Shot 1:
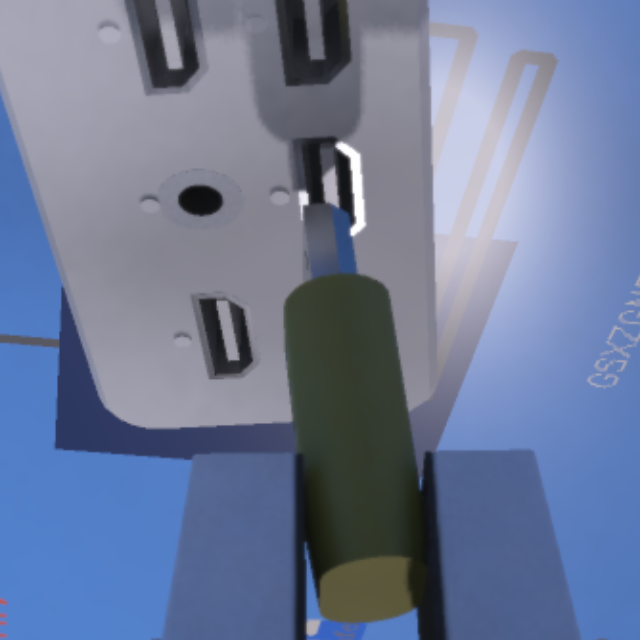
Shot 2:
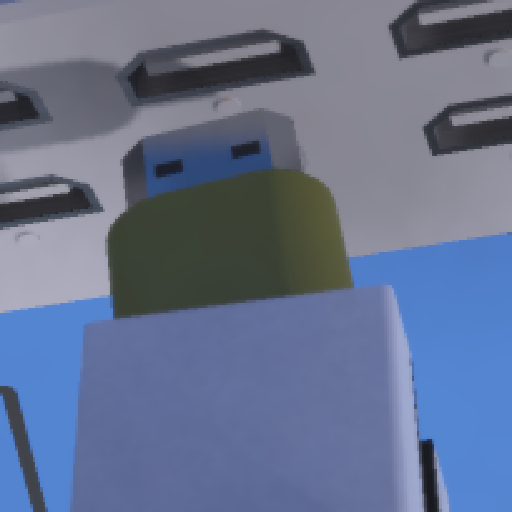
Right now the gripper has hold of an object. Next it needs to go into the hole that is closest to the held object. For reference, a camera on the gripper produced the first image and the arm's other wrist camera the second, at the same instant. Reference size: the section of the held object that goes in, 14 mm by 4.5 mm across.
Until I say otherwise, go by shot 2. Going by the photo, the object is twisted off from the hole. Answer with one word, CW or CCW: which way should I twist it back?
CCW
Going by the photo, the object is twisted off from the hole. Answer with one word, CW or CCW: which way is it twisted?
CW
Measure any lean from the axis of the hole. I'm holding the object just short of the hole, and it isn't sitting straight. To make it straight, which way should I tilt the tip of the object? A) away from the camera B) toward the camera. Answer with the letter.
B
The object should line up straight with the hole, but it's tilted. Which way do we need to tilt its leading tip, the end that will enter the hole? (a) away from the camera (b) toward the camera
b
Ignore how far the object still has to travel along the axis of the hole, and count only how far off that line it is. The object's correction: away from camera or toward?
Toward the camera.
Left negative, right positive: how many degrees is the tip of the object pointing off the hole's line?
-7.0°
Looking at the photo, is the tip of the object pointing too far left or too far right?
It's pointing too far left.
